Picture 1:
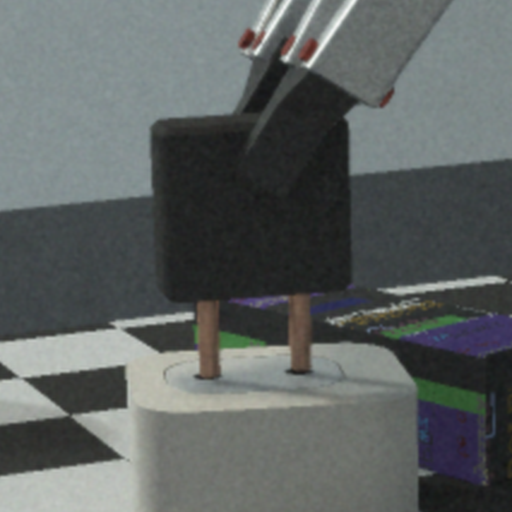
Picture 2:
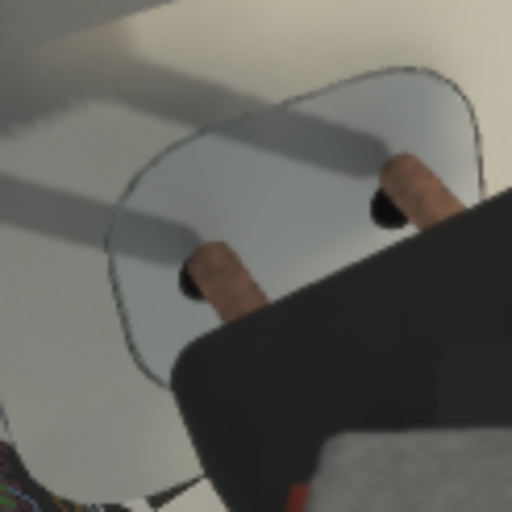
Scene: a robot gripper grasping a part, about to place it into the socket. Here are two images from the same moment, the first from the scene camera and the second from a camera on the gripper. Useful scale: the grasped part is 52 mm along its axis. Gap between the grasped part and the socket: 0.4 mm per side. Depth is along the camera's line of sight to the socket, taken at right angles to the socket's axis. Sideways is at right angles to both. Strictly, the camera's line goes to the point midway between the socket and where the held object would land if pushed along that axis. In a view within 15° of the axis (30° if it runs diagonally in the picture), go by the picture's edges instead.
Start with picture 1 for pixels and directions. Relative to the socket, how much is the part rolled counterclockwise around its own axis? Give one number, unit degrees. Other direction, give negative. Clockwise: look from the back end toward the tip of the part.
5

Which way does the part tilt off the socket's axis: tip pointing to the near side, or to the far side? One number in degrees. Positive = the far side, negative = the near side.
0

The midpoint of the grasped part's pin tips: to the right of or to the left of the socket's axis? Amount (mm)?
right, 0.5 mm

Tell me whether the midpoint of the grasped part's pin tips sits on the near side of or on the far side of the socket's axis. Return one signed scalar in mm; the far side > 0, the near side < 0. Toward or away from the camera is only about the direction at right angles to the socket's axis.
-3.2

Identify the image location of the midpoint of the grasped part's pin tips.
(255, 372)

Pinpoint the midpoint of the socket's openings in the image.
(253, 373)

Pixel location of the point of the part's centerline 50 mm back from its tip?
(248, 130)

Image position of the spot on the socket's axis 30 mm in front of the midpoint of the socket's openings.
(249, 230)

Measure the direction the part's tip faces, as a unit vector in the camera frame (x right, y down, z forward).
[0.05, 0.97, 0.23]

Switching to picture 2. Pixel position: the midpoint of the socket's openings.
(306, 237)

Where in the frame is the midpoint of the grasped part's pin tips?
(304, 214)

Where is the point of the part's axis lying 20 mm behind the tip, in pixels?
(408, 338)

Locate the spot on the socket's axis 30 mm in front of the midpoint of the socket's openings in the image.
(467, 431)

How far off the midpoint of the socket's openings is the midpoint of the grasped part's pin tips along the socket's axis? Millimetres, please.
1.0 mm

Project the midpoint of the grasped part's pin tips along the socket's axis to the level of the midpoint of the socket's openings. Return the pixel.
(299, 209)

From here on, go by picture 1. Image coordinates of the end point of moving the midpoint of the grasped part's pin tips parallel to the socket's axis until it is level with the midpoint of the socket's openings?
(256, 377)
